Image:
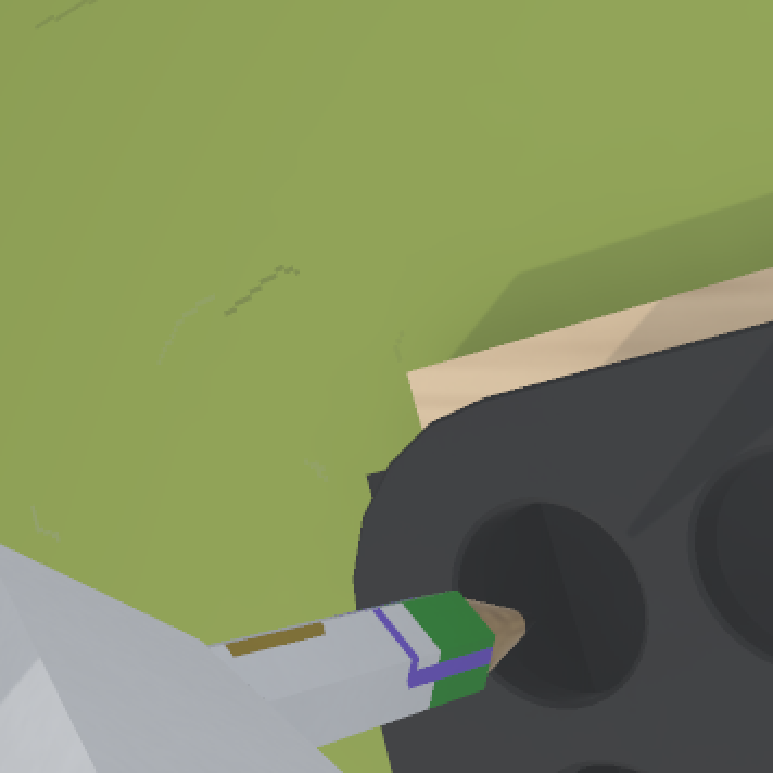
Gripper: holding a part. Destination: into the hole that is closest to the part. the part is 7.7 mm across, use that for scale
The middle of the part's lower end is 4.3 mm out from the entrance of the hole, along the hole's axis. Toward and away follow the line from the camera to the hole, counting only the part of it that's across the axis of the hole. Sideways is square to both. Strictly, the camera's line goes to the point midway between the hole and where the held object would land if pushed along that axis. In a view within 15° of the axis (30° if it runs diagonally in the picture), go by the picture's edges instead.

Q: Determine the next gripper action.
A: It's lined up and straight, so slide it straight in.
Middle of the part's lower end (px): (530, 618)
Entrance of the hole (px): (545, 601)
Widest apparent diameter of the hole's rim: 210 px
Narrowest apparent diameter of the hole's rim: 175 px
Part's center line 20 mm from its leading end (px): (402, 655)
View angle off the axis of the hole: 26°
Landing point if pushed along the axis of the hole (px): (554, 612)
